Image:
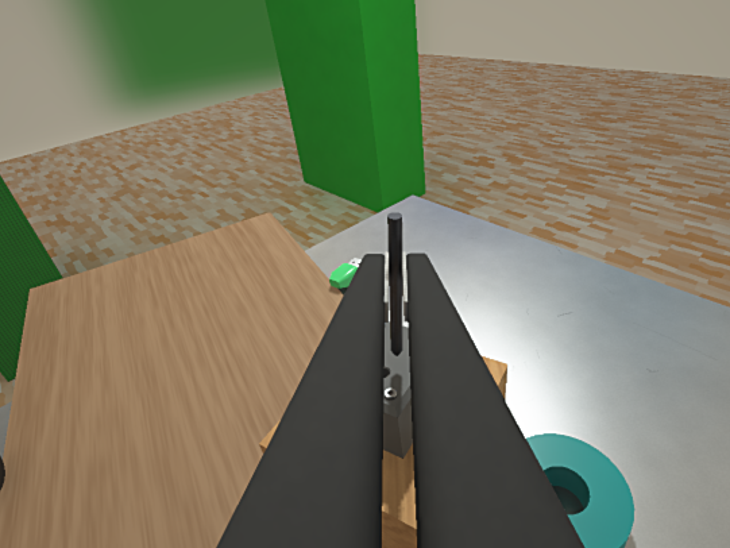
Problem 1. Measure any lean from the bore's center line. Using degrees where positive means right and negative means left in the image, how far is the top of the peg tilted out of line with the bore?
4°
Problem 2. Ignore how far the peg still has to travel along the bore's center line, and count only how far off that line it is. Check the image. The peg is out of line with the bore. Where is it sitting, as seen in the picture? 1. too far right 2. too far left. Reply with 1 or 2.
1
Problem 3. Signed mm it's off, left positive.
-5.4 mm
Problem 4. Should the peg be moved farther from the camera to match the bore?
No
